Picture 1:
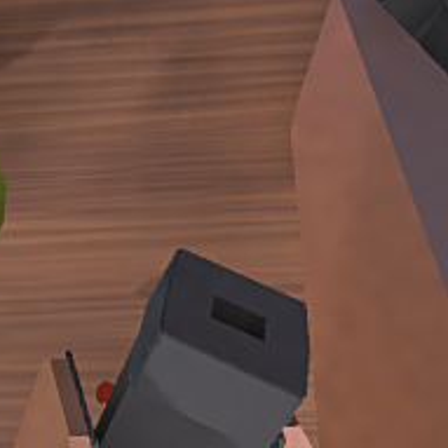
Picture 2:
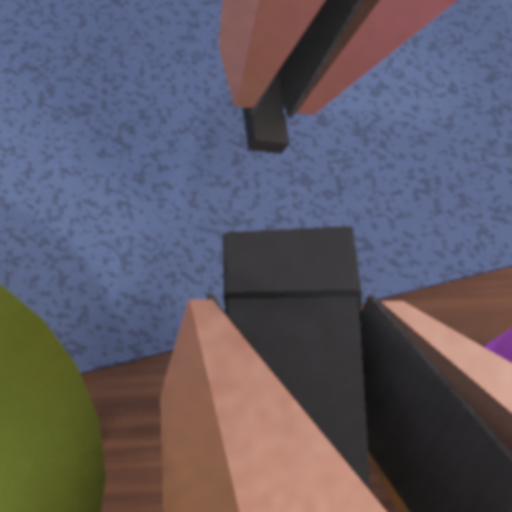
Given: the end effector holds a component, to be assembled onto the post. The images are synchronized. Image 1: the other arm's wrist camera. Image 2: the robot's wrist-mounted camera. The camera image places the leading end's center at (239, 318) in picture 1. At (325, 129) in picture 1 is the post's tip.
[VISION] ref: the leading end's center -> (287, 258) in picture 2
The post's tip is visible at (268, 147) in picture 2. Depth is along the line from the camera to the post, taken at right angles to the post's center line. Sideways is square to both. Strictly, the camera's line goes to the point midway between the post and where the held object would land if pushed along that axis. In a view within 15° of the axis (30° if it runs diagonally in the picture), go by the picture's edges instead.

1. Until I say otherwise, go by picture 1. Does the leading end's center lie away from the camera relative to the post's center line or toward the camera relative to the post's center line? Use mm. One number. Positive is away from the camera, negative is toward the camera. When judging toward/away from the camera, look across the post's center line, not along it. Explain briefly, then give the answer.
Picture 1: leading end at (239, 318), post at (325, 129)
Picture 2: leading end at (287, 258), post at (268, 147)
Let g be the gap along the axis, d the offset away from picture 1's camera, and s the offset to the right in picture 1
s ≈ 2.2 mm
In picture 1 it looks 23.3 mm out along the axis: 0.67 g - 0.74 d + 0.01 s = 23.3
In picture 2 it looks 16.2 mm out along the axis: 0.82 g + 0.55 d - 0.12 s = 16.2
Solving: g = 25.6 mm, d = -8.3 mm
So: -8.3
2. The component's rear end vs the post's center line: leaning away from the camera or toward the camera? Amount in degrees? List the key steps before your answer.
Leading end at (239, 318)
20 mm back along its center line: (177, 415)
If it were straight, that would be at (192, 393)
The difference has a component of 28.8 px toward the camera
At about 7.19 px/mm, that's 28.8 / 7.19 = 4.0 mm
Its rear end leans asin(4.0 / 20) = 12° that way, so its leading end points away from the camera
So: 12 deg toward
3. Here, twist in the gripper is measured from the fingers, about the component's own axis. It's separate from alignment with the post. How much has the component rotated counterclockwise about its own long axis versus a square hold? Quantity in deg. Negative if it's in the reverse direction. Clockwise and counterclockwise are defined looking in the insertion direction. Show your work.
Across its leading end, its midline runs from (168, 285) to (312, 351)
Square in the fingers, that would run from (169, 310) to (307, 325)
So it's rolled about 24° counterclockwise
So: 24
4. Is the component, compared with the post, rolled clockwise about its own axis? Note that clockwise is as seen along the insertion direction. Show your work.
Across its leading end, its midline runs from (168, 285) to (312, 351)
Matched to the post, that would run from (170, 312) to (306, 323)
So it's rolled about 27° counterclockwise
So: No
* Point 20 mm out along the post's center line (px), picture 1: (266, 230)
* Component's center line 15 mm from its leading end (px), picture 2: (293, 346)
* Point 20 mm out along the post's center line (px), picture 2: (283, 252)
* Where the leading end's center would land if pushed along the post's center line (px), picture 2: (266, 116)
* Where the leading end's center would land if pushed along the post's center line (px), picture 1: (314, 196)
